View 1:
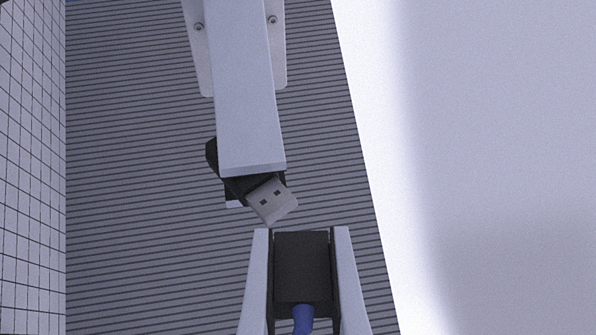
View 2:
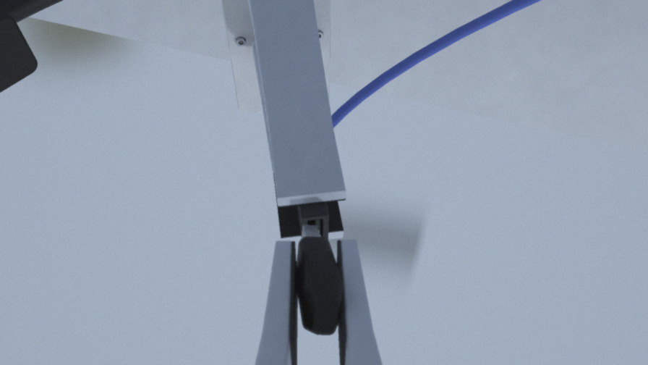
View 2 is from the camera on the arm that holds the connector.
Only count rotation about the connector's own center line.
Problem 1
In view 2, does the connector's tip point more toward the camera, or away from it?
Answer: away
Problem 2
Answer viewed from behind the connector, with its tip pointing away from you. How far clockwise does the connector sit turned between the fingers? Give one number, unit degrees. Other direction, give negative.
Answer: 7
